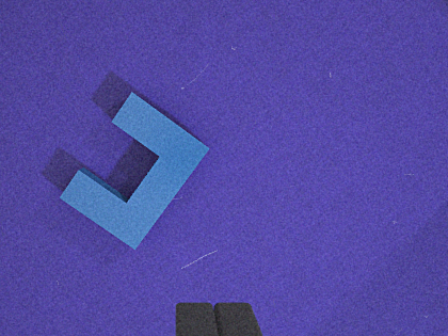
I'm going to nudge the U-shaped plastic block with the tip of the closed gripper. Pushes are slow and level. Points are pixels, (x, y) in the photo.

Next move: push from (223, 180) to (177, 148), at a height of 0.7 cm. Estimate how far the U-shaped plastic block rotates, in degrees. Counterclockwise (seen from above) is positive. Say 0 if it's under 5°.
25
